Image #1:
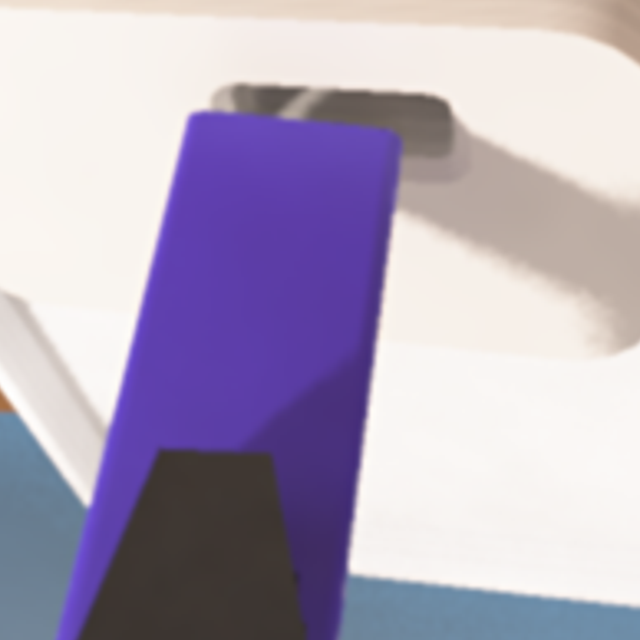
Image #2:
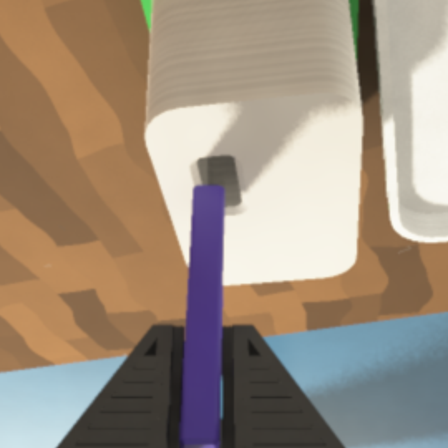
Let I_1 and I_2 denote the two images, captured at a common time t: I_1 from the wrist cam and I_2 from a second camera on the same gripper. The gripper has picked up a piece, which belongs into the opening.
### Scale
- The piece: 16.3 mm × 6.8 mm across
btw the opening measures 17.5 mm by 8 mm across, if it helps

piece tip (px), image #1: (294, 141)
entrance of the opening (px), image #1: (339, 133)
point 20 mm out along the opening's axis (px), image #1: (286, 350)
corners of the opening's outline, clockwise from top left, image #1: (222, 93), (447, 106), (455, 173), (240, 158)
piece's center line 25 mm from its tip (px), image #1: (240, 428)
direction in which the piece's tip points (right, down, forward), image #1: [0.20, -0.75, 0.63]
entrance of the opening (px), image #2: (220, 187)
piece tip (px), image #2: (209, 208)
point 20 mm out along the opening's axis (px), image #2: (220, 266)
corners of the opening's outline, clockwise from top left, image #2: (194, 162), (233, 158), (243, 210), (208, 213)
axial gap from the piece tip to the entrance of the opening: 3.3 mm
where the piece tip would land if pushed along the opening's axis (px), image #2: (209, 196)
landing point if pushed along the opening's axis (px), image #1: (303, 108)

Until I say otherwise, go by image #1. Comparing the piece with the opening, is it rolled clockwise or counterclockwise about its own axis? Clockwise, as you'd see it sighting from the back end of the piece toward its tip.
clockwise

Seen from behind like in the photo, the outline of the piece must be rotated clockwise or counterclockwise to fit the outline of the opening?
counterclockwise

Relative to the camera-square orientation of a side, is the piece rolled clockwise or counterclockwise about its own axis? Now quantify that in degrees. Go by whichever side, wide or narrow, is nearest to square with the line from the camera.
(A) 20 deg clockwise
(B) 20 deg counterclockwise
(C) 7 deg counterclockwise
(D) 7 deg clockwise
C

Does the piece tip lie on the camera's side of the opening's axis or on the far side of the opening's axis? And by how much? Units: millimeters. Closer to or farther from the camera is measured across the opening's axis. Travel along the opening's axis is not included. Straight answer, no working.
camera's side, 2.0 mm

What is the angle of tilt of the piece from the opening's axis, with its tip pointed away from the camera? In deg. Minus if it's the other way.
2

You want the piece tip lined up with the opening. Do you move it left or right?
right

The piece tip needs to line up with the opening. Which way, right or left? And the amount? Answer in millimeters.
right, 3.2 mm

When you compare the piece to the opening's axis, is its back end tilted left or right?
right

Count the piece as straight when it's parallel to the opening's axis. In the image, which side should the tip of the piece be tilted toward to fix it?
Right

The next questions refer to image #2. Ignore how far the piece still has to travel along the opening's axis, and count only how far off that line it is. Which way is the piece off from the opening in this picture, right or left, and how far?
Left, 2.4 mm

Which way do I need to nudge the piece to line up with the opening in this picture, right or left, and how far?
Right, 2.4 mm
